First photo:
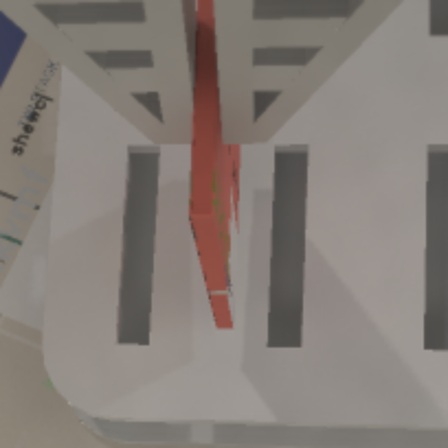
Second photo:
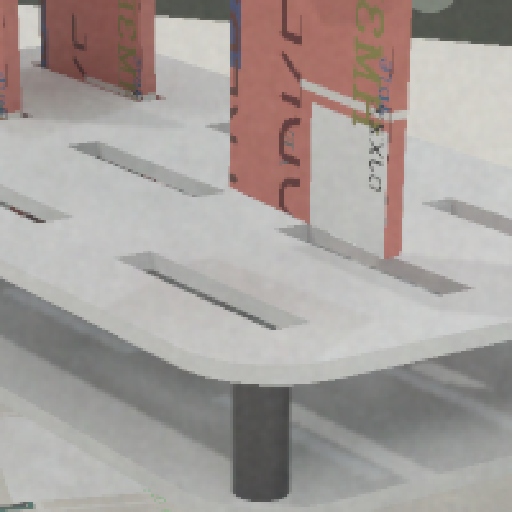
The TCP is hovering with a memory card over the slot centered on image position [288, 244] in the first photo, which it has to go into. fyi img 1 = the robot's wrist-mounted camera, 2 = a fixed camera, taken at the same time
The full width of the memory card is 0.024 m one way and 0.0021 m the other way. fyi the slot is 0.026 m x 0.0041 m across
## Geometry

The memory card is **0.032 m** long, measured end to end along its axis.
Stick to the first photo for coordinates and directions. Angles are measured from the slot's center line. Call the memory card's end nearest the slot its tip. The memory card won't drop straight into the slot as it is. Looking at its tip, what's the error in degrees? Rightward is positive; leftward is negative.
+2°
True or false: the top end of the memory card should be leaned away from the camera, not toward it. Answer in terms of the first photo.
True
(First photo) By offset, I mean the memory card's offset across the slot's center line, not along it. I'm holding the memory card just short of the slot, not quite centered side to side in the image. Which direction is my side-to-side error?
Leftward.
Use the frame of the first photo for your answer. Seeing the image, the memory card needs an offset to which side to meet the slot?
The right
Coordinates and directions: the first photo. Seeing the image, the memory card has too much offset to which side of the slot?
The left
